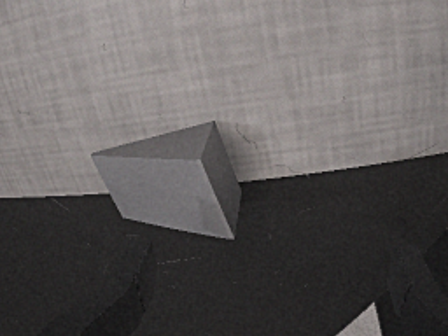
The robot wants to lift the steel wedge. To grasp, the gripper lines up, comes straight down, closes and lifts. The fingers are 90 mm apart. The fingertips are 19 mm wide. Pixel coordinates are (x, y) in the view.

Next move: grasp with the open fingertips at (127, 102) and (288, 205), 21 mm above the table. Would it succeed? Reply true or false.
false
